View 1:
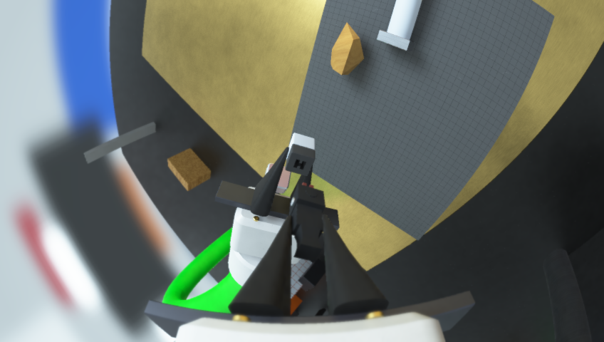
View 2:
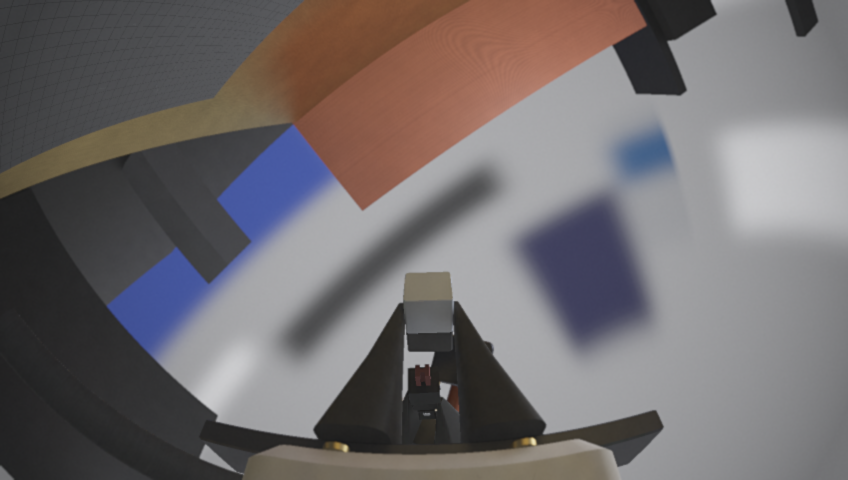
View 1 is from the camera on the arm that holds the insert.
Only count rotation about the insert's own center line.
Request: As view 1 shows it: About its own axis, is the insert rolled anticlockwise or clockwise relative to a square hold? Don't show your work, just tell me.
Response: Clockwise
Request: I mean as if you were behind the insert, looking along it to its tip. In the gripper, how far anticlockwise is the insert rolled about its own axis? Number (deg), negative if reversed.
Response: -23
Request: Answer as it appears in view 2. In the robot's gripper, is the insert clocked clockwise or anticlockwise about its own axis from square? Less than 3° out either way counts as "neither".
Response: Anticlockwise
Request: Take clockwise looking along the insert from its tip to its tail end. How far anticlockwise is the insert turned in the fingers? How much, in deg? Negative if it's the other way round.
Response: 23
